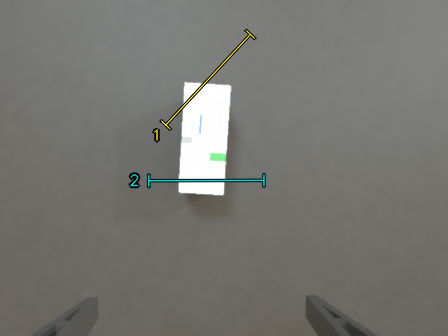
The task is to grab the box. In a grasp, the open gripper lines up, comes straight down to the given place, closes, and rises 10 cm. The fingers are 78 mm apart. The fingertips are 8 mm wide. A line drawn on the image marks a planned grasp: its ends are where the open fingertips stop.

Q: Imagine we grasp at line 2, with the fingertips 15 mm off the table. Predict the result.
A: It's held firmly, and lifts cleanly.
